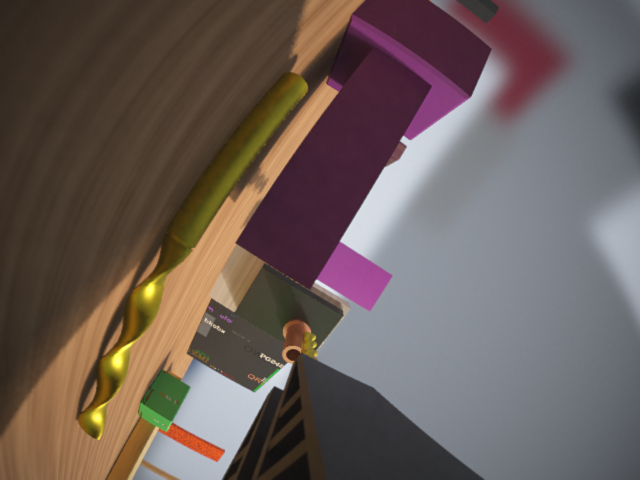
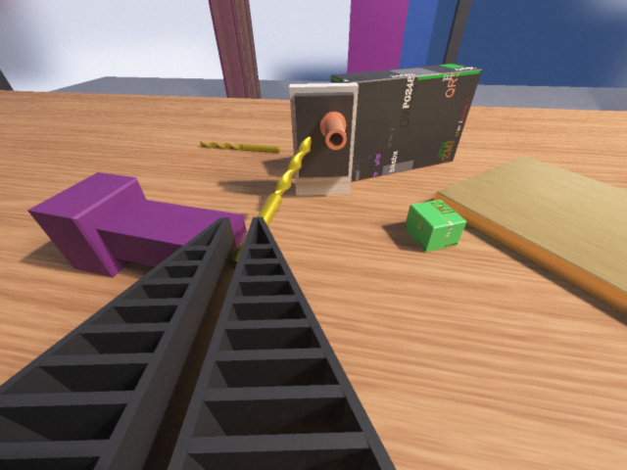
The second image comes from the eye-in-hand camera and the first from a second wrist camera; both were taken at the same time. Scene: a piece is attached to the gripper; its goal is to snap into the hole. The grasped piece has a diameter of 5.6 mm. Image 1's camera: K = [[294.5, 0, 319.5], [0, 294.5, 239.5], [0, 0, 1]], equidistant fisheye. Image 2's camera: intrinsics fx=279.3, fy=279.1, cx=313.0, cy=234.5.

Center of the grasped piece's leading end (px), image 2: [308, 142]
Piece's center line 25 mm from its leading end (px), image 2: [291, 171]
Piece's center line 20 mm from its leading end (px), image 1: [309, 346]
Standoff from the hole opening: 1.7 mm
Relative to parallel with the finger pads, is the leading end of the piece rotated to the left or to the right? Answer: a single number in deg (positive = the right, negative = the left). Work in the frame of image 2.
18
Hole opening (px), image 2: [336, 139]
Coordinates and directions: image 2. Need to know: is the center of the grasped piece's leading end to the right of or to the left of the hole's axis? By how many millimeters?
13.8 mm left
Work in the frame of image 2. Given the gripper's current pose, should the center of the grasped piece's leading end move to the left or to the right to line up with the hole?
Right
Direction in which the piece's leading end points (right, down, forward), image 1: [-0.03, 0.13, 0.99]
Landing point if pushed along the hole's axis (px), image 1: [309, 333]
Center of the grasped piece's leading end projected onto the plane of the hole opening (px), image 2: [308, 140]
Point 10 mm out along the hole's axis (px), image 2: [338, 147]
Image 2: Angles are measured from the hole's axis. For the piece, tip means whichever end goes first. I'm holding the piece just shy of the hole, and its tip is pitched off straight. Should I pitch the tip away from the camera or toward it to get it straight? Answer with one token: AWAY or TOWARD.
AWAY
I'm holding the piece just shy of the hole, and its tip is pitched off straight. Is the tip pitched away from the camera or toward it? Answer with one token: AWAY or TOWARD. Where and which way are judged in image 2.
TOWARD
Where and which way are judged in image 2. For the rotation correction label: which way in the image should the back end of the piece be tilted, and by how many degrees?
Right, 19°
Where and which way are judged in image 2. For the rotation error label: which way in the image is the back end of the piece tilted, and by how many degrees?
Left, 19°
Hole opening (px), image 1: [293, 355]
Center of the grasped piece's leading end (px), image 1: [309, 335]
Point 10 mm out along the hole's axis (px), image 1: [291, 368]
